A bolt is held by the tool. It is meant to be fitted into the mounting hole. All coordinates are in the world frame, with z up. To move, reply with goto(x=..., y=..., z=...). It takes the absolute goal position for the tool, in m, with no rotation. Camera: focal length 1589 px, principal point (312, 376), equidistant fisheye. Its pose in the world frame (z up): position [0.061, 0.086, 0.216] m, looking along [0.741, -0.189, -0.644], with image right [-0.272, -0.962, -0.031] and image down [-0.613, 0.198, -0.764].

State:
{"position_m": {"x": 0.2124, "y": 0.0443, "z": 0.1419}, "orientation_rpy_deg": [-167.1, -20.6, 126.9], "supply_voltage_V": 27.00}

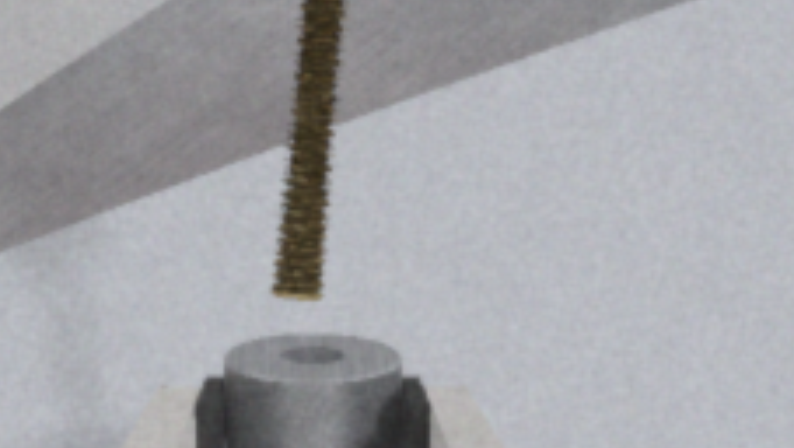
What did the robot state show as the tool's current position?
{"x": 0.2124, "y": 0.0443, "z": 0.1419}
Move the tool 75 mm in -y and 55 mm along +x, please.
goto(x=0.2674, y=-0.0307, z=0.1419)
